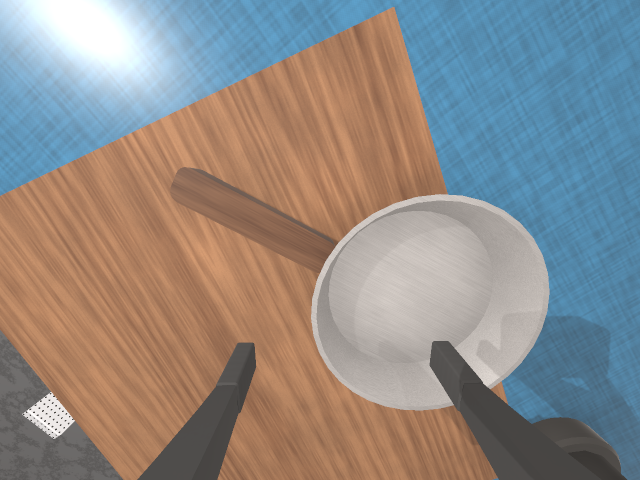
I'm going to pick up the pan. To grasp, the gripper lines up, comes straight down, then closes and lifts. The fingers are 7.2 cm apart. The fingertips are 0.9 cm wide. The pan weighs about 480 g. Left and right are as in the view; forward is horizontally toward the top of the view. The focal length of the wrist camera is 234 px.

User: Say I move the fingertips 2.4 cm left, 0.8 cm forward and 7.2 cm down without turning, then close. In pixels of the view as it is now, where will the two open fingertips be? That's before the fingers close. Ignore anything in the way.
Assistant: (248, 273) and (350, 272)

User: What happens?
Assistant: It swings in the fingers, since they grip too far from its center of mass.

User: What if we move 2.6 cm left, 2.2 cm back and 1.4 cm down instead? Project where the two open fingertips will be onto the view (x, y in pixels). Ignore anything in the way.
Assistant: (213, 373) and (360, 372)

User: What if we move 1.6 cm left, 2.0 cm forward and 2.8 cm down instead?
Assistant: (235, 282) and (377, 281)

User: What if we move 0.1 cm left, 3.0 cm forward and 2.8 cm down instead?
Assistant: (264, 263) and (407, 262)

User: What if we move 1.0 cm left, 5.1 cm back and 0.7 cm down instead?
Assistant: (245, 435) and (392, 434)

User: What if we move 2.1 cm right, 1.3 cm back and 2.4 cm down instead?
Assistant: (310, 344) and (446, 343)

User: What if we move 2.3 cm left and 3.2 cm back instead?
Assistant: (207, 418) and (370, 416)

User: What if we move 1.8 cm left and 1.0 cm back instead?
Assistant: (214, 374) and (385, 373)

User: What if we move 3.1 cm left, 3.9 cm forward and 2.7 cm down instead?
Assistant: (200, 246) and (349, 245)
